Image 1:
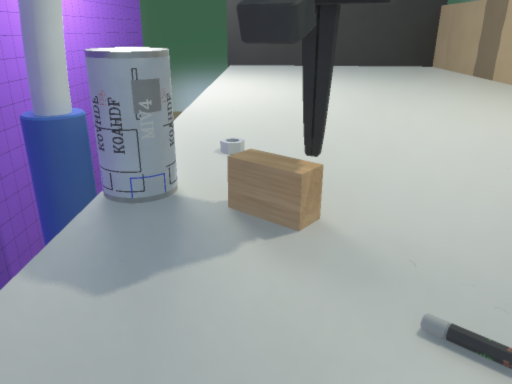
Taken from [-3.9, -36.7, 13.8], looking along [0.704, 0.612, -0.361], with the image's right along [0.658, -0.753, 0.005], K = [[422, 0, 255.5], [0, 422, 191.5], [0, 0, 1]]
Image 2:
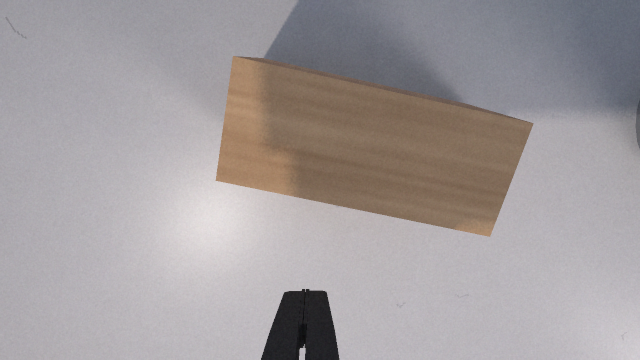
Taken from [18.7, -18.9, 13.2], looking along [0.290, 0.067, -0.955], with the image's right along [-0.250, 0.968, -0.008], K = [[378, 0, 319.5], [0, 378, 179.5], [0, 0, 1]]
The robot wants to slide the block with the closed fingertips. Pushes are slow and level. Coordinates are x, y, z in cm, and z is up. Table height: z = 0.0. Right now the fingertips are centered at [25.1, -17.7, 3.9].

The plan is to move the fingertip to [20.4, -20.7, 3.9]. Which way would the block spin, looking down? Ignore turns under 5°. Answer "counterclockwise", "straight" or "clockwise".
clockwise

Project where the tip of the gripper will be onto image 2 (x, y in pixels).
[235, 111]

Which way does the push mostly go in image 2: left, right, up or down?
up

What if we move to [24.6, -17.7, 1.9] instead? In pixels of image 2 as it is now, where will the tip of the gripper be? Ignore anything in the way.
[312, 250]

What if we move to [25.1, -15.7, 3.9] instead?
[373, 315]

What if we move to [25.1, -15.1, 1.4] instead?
[381, 274]

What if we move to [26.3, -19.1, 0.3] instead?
[267, 262]

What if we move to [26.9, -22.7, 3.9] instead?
[126, 311]

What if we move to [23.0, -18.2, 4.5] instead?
[306, 240]
